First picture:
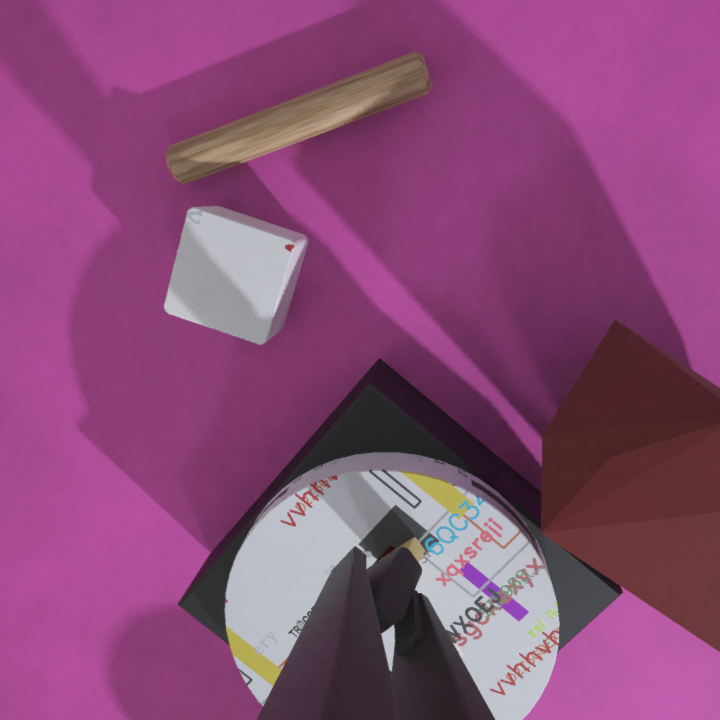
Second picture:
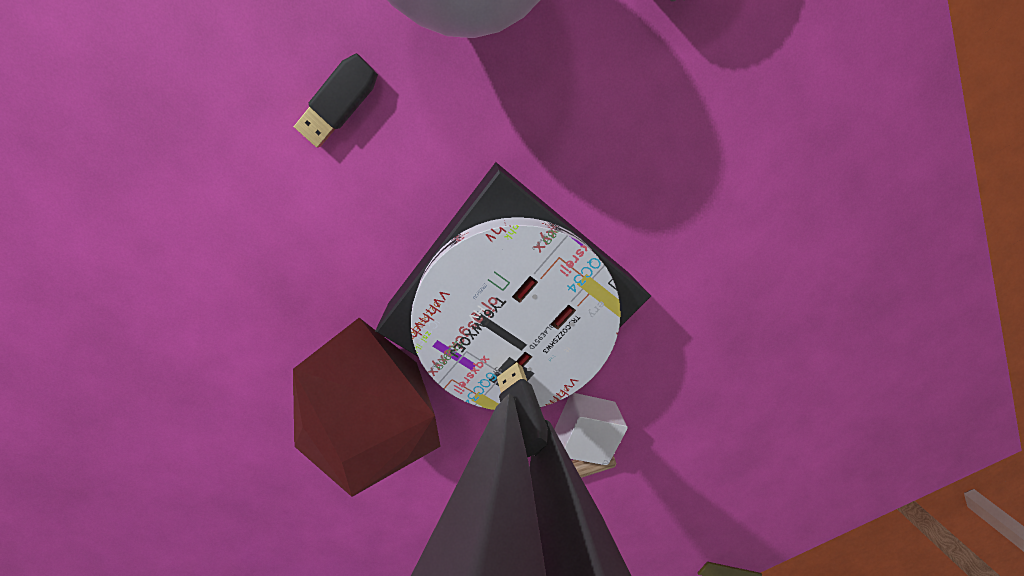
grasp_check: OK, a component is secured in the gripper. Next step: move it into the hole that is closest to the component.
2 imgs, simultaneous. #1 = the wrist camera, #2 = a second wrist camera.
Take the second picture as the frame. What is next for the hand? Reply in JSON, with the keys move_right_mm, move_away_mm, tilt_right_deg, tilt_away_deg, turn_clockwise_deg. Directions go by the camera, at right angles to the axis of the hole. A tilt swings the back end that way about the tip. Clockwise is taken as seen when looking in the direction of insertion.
{"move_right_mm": 5.6, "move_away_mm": -3.3, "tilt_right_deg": -7, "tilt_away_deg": -9, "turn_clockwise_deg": -12}
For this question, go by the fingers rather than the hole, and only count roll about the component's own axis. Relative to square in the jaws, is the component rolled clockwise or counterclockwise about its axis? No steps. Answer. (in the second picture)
clockwise
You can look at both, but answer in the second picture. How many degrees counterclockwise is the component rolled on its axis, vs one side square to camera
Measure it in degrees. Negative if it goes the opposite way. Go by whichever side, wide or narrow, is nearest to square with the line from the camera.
+25
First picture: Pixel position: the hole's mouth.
(383, 566)
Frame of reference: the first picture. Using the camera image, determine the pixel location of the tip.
(402, 554)
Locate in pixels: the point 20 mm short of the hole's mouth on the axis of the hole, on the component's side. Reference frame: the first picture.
(376, 608)
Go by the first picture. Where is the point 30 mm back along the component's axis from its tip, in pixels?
(376, 602)
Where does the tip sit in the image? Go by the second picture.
(509, 371)
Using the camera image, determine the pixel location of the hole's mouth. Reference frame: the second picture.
(520, 363)
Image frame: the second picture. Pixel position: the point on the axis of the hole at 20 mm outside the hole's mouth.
(525, 390)
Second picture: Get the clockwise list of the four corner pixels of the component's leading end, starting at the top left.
(496, 377), (516, 361), (522, 366), (502, 381)
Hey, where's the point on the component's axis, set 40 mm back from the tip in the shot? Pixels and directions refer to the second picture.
(532, 444)
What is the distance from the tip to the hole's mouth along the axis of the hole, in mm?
0.7 mm
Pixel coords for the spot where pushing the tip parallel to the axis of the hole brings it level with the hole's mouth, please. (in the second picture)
(509, 371)
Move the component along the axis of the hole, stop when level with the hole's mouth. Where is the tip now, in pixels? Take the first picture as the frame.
(402, 553)
